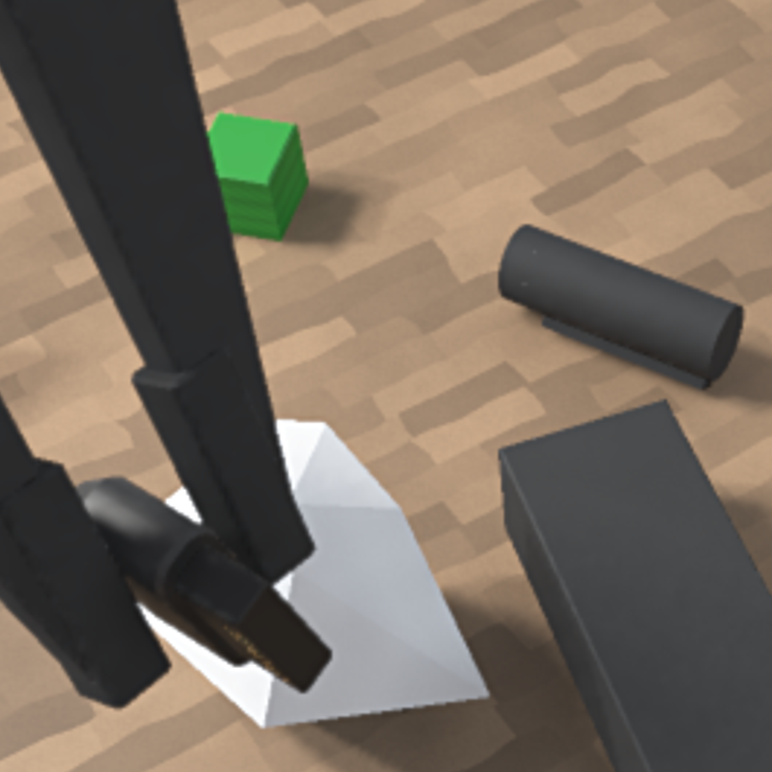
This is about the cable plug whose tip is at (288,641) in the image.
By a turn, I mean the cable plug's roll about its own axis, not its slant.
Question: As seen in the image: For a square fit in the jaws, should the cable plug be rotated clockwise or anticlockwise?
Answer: Clockwise
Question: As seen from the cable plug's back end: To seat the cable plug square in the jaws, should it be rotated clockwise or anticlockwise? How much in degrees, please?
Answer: 22° anticlockwise
